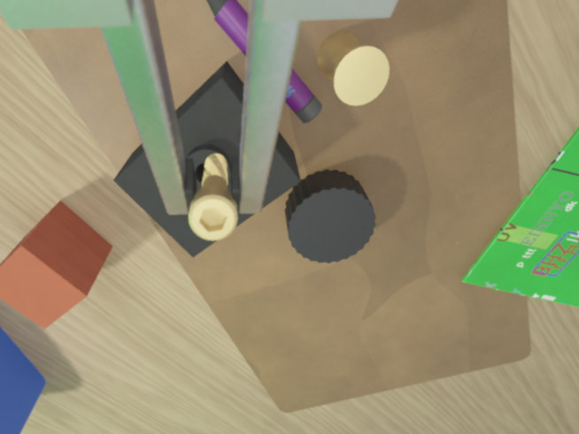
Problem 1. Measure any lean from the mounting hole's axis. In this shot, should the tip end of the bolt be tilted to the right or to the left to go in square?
It should be tilted to the right.

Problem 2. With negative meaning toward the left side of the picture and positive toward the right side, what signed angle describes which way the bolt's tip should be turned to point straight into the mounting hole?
+2°

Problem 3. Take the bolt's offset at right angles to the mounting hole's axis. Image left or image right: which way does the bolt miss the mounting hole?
Image right

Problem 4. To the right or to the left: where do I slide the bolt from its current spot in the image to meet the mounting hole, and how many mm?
To the left, 3 mm

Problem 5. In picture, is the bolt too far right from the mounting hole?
Yes

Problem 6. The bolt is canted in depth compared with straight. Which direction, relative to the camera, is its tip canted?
Away from the camera

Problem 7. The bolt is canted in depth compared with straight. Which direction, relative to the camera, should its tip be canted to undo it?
Toward the camera

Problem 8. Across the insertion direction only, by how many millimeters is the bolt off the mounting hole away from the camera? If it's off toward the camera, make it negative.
-10 mm

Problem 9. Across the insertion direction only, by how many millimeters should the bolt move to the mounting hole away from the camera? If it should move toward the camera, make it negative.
+10 mm

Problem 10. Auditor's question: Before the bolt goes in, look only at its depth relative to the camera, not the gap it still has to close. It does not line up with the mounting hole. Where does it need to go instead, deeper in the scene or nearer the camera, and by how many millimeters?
Deeper in the scene, 10 mm
